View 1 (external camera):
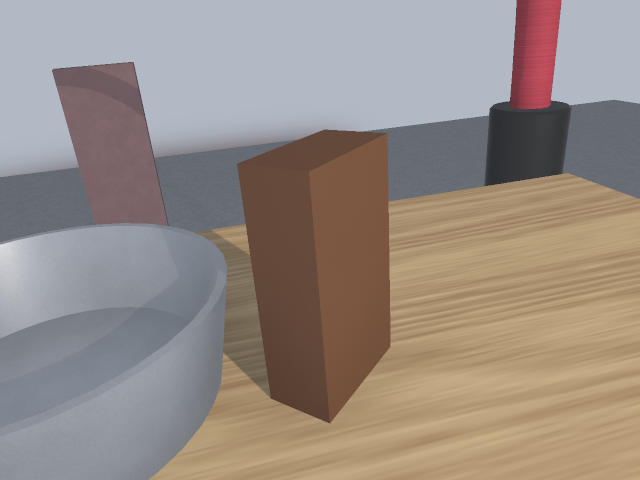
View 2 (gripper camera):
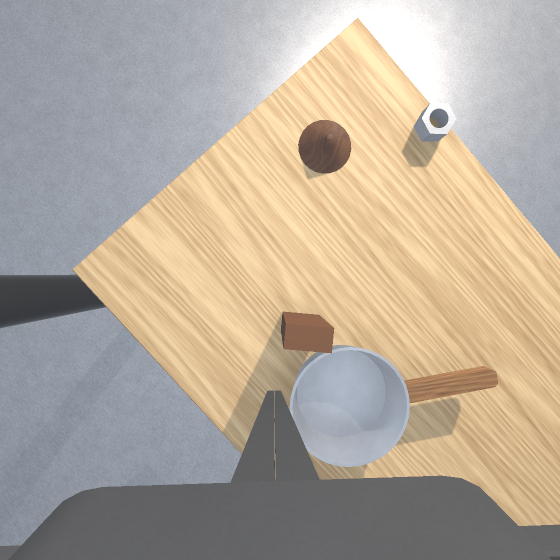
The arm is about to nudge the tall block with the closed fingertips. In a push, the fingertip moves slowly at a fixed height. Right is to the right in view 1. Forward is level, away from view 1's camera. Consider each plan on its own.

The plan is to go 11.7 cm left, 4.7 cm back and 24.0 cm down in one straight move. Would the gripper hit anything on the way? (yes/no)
yes

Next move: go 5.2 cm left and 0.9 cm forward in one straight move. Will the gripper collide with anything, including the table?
No.

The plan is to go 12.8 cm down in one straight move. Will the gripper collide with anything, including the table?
No.
